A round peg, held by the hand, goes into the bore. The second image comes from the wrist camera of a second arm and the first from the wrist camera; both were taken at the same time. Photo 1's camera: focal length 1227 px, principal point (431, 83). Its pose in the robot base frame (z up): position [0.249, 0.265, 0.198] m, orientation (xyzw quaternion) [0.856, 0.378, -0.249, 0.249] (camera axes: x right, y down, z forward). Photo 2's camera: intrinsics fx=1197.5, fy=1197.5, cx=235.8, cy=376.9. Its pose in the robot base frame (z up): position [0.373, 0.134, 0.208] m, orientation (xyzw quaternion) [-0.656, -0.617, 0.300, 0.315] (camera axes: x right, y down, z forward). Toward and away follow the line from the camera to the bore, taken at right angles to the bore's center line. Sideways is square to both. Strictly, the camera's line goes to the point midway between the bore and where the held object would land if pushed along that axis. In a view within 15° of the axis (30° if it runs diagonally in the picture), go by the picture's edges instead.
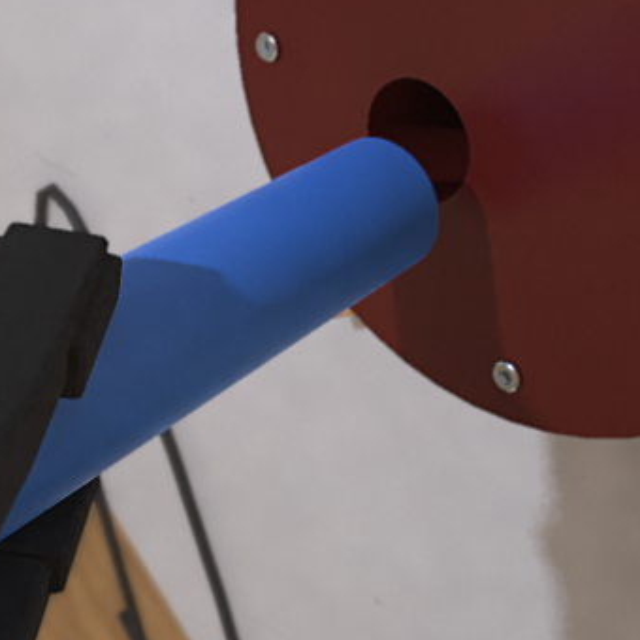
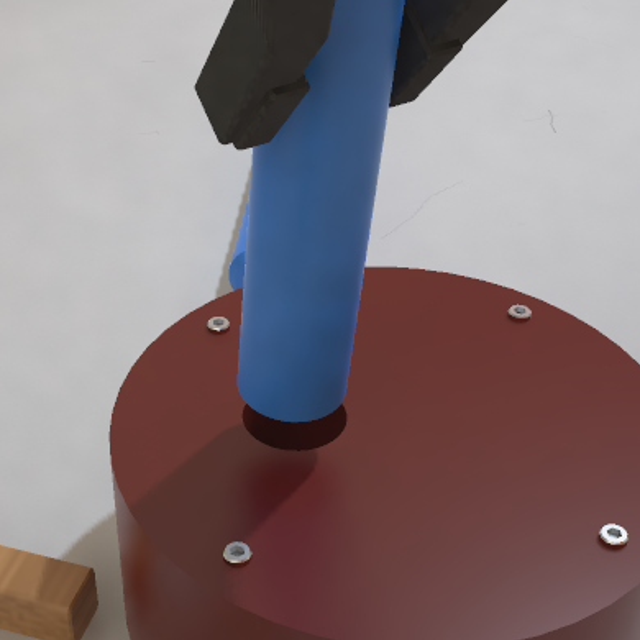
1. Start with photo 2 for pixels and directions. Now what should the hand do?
Swing the round peg's back end 3 deg to the left and 3 deg further from the camera, pivoting on its tip. Shift the round peg 0.8 mm to the right and 5.5 mm further from the camera. Then slide it straight in.

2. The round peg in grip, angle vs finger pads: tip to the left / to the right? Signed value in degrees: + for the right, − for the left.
-1
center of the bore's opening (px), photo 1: (416, 141)
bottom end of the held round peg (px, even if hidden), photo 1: (390, 198)
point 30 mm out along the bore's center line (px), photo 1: (264, 208)
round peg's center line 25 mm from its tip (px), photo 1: (268, 268)
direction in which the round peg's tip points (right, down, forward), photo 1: [0.55, -0.26, 0.80]
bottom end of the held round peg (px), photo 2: (290, 392)
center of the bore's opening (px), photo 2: (294, 415)
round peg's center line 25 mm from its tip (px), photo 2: (303, 273)
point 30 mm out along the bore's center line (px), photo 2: (299, 273)
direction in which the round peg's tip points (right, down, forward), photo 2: [-0.05, 0.74, 0.67]
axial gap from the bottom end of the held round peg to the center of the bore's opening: 9.7 mm
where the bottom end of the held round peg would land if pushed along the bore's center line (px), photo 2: (289, 436)
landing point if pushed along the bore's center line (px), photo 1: (434, 176)

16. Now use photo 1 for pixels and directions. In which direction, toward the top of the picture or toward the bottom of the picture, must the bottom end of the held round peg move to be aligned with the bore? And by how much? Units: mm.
5.6 mm up

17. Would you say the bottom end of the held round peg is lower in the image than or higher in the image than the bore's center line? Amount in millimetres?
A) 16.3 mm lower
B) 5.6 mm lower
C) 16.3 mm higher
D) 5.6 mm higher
B
